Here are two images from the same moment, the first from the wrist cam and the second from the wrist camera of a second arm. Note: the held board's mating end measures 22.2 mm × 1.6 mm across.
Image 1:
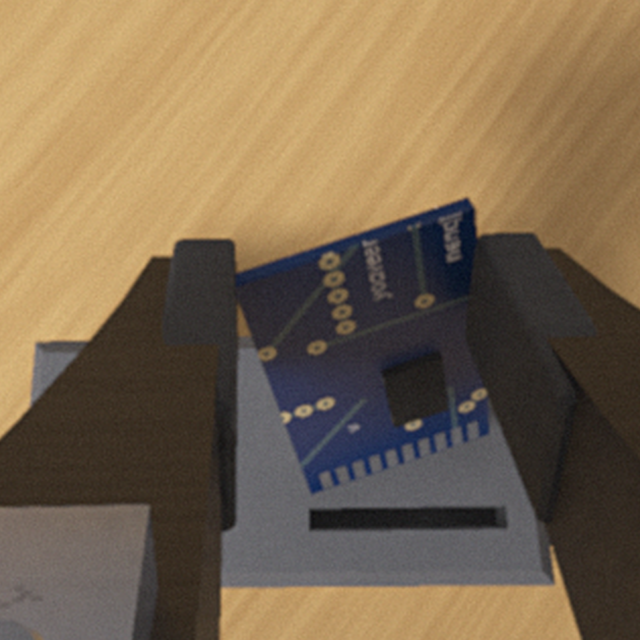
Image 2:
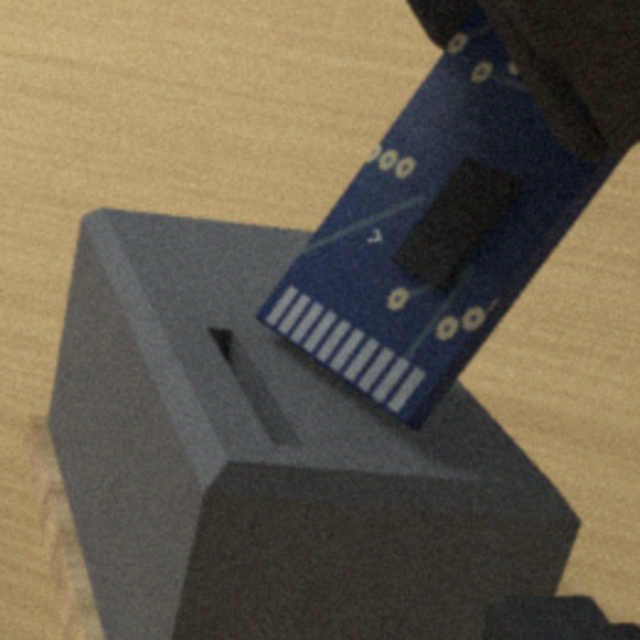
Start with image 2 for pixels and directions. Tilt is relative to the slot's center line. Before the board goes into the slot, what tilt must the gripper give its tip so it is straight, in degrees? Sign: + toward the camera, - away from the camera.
-20°
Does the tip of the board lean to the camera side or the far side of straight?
It leans to the camera side, by 20°.
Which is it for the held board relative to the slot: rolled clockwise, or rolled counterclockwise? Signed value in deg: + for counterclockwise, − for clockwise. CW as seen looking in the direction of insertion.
16
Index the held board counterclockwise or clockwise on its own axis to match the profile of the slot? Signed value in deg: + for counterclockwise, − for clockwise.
-16
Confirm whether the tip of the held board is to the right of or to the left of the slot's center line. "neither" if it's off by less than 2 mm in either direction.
right
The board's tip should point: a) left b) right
b
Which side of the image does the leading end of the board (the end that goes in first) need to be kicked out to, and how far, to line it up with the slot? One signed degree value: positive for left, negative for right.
-22°
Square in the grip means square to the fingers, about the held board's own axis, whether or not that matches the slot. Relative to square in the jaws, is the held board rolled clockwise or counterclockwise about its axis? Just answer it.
counterclockwise
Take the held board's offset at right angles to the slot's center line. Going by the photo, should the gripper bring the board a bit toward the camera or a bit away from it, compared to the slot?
A bit toward the camera, 2.9 mm.
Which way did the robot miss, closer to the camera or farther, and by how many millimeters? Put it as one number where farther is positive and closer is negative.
+2.9 mm
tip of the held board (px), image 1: (398, 459)
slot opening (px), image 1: (407, 518)
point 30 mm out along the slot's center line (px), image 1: (447, 544)
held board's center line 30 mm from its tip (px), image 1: (364, 301)
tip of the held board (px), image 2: (329, 371)
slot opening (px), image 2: (251, 382)
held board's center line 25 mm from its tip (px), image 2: (519, 111)
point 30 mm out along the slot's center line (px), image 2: (340, 1)
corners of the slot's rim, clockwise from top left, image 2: (206, 327), (233, 329), (305, 447), (273, 444)
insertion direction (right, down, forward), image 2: [-0.15, 0.88, 0.45]
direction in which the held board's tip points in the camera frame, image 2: [-0.57, 0.81, 0.17]
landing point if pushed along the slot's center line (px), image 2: (325, 386)
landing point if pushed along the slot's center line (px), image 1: (397, 459)
